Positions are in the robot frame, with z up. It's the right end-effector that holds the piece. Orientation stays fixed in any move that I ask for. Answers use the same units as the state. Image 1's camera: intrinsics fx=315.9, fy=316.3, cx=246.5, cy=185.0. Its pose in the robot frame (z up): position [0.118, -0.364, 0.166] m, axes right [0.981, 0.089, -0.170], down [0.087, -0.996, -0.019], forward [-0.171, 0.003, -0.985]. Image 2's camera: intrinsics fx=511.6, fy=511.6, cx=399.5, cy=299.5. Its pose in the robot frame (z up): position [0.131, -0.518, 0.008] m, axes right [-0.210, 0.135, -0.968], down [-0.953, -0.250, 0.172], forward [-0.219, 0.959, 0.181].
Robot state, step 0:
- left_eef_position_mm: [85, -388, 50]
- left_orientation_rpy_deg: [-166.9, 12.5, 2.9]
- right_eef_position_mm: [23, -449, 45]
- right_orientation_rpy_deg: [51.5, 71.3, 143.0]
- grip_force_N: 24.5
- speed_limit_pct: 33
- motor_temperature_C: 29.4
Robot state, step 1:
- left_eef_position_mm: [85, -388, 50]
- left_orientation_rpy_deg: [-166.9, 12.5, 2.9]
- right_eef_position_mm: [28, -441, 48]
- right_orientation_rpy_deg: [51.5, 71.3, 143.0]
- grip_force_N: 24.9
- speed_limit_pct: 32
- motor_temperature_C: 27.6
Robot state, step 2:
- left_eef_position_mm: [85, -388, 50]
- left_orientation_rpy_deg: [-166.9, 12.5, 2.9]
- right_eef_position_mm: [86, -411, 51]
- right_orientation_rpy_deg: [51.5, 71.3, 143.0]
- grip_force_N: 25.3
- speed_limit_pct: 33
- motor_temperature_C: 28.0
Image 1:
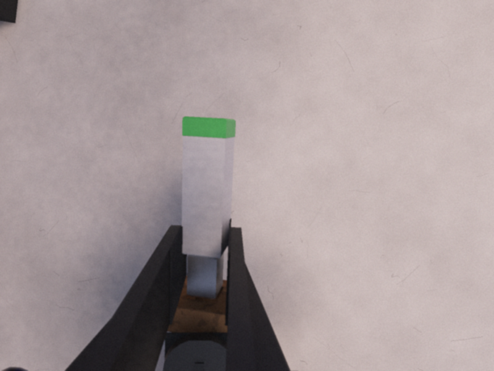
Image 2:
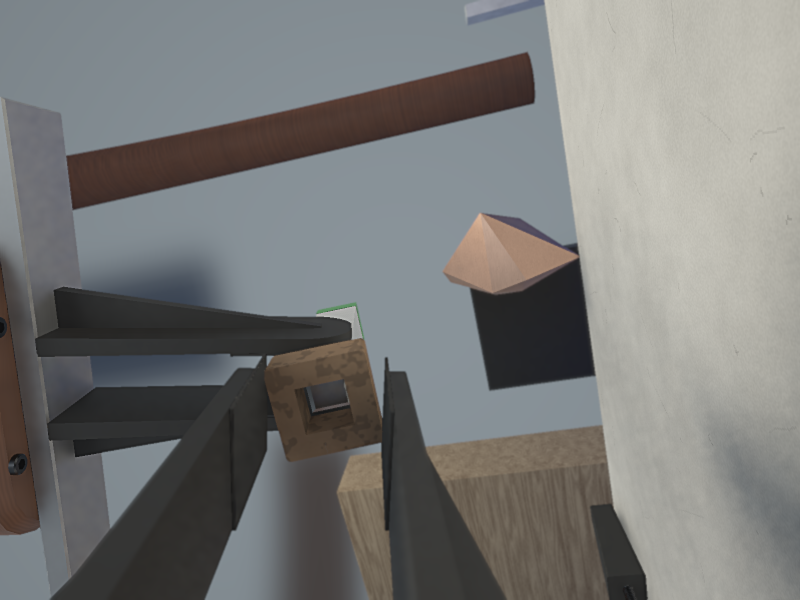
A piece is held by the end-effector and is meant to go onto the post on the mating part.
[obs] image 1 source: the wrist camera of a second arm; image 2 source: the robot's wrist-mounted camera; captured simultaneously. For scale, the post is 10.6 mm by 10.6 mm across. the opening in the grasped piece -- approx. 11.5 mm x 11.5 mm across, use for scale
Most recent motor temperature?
28.0 C
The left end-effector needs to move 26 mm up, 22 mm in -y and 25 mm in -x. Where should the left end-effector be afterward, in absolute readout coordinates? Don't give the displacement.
[60, -410, 76]
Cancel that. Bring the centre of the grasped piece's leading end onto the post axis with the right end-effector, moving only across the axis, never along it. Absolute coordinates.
[86, -411, 51]
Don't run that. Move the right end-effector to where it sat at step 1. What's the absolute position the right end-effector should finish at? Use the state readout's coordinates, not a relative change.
[28, -441, 48]
